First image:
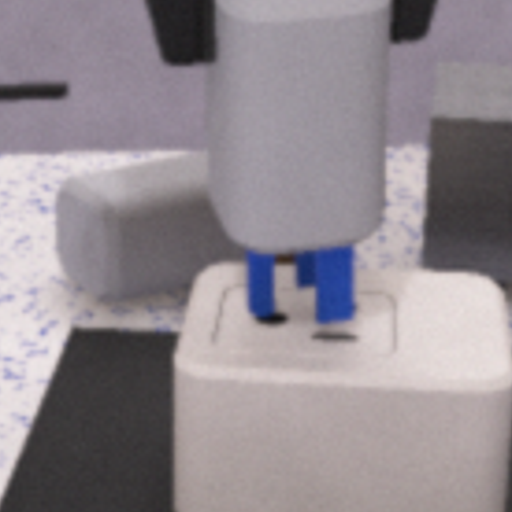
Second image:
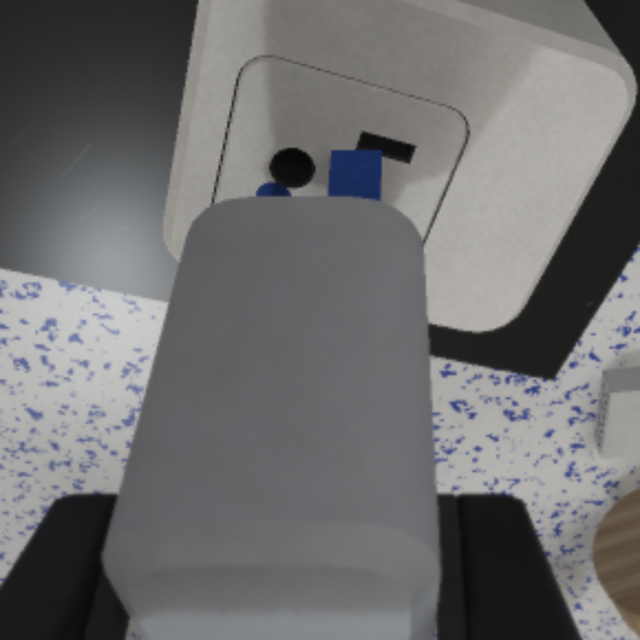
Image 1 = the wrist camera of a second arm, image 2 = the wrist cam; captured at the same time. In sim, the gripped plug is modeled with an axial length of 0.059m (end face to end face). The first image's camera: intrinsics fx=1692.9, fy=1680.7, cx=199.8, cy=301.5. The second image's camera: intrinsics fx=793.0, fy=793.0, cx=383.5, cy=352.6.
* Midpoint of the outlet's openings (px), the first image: (306, 320)
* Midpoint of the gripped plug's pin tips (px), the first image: (294, 307)
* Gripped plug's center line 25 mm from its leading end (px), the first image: (294, 175)
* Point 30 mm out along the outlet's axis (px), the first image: (312, 155)
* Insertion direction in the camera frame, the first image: [-0.01, 0.91, 0.40]
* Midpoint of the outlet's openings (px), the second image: (335, 179)
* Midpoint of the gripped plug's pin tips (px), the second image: (318, 194)
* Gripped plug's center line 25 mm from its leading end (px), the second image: (306, 330)
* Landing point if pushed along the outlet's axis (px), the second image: (318, 183)
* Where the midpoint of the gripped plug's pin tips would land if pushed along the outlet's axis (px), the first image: (294, 322)
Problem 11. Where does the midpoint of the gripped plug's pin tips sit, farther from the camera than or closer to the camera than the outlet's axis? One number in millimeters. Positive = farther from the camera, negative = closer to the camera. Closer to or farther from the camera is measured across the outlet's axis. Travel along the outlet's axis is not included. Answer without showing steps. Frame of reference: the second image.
0.7
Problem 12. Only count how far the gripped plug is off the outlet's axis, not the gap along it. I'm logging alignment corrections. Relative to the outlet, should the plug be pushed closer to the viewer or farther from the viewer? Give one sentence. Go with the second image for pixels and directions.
It should be pushed closer to the viewer.
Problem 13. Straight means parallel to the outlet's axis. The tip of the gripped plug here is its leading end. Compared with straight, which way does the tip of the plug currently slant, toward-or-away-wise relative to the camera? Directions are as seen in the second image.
Toward the camera
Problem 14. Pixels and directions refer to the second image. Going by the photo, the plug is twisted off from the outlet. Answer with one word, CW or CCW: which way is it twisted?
CCW
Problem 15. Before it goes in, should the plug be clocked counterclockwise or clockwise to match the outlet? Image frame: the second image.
clockwise
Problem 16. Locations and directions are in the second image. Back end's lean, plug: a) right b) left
b
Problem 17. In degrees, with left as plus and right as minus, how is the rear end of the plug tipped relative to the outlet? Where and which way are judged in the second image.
+3°
